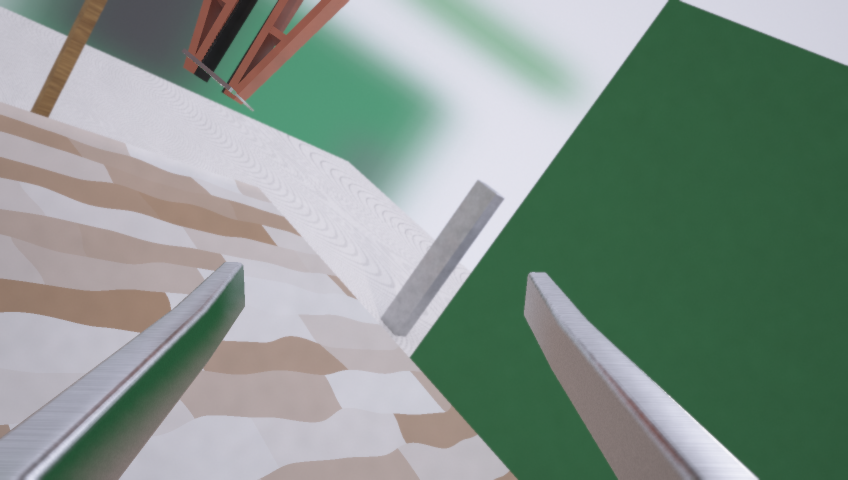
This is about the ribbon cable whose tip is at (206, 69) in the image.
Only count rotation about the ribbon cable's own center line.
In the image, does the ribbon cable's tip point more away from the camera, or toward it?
Toward
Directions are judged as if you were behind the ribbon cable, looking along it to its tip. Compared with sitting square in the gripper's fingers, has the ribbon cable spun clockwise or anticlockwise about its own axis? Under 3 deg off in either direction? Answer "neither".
Anticlockwise
